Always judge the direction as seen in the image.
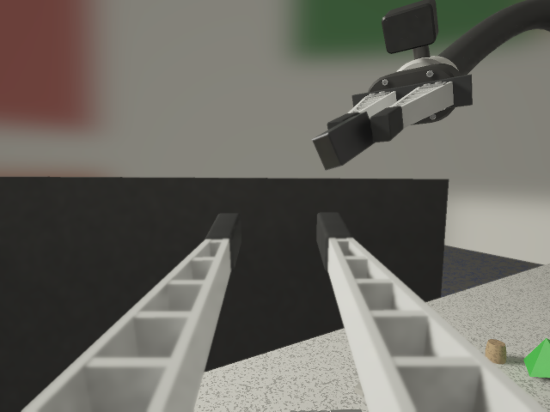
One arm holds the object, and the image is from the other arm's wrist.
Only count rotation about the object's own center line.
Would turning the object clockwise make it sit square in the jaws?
Yes
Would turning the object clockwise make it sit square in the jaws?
Yes
